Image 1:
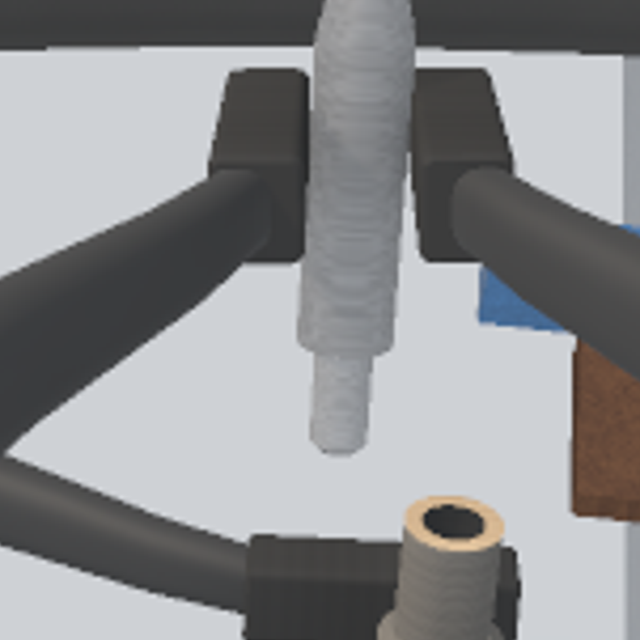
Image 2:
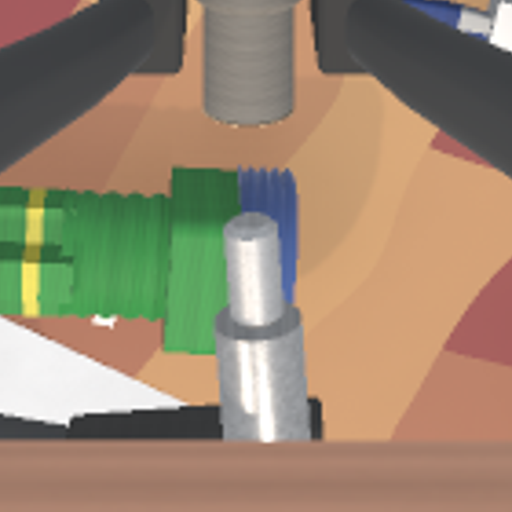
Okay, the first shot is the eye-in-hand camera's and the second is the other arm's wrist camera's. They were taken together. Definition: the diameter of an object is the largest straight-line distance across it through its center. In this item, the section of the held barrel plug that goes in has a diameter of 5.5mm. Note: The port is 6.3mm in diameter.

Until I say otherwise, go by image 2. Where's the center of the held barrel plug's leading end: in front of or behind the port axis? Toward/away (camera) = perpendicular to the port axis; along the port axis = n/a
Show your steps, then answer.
Image 2: tip at (250, 220), port at (248, 107)
Image 1: tip at (337, 447), port at (454, 522)
Let g be the gap along the axis, d the offset away from image 2's camera, and s the offset to the right in image 2
s ≈ 0.2 mm
In image 2 it looks 11.3 mm out along the axis: 0.92 g - 0.38 d = 11.3
In image 1 it looks -11.8 mm across the axis (right is positive): 0.99 d - 0.12 s = -11.8
Solving: g = 7.4 mm, d = -11.9 mm
Final answer: In front
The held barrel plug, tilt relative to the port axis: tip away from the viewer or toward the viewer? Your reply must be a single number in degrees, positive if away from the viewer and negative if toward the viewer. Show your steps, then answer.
Tip at (250, 220)
20 mm back along its center line: (263, 397)
If it were straight, that would be at (249, 396)
The difference has a component of 1.4 px toward the viewer
At about 5.3 px/mm, that's 1.4 / 5.3 = 0.3 mm
Its rear end leans asin(0.3 / 20) = 1° that way, so its tip points away from the viewer
Final answer: 1
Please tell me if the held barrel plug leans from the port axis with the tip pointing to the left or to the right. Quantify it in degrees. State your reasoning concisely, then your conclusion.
Tip at (250, 220)
20 mm back along its center line: (263, 397)
If it were straight, that would be at (249, 396)
The difference has a component of 14.1 px to the right
At about 9.62 px/mm, that's 14.1 / 9.62 = 1.5 mm
Its rear end leans asin(1.5 / 20) = 4° that way, so its tip points to the left
Final answer: 4 degrees left
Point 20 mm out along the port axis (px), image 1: (474, 337)
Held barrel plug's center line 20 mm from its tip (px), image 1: (351, 249)
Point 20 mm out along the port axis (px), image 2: (248, 277)
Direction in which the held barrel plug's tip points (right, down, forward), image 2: [-0.07, -0.96, -0.26]
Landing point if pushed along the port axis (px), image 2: (250, 153)
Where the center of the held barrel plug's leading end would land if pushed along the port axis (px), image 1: (331, 513)
